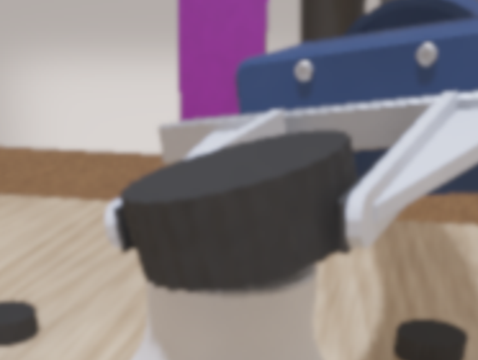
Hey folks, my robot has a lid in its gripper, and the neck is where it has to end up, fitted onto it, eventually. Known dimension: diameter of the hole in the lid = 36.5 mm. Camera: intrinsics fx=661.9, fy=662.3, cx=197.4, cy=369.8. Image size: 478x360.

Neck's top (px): (231, 261)
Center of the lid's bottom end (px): (250, 246)
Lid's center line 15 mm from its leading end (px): (232, 167)
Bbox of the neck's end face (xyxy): [149, 238, 314, 291]
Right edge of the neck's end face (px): (314, 263)
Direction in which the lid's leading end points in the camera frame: [0.25, 0.86, 0.44]
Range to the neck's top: 13.6 cm
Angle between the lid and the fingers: 92 degrees
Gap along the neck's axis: 5.3 mm
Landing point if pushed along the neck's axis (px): (249, 272)
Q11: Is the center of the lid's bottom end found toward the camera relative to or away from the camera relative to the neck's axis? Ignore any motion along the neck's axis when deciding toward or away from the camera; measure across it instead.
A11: Toward
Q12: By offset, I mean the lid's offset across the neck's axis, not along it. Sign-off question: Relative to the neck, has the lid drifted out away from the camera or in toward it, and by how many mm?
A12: In toward the camera, 6.2 mm
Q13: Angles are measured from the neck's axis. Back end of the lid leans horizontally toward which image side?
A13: Left
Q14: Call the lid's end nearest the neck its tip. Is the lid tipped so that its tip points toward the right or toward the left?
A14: Its tip points toward the right.
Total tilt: 14 degrees
